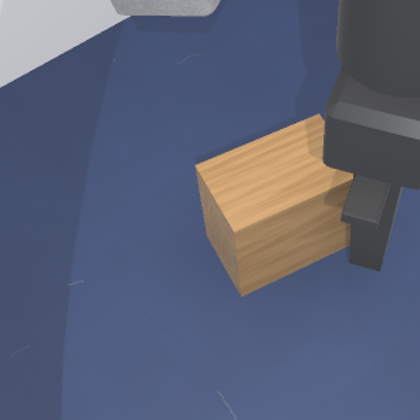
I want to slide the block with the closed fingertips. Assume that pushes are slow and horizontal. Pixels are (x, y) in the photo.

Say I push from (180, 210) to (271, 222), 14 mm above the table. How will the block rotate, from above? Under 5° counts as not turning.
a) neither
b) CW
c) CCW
c
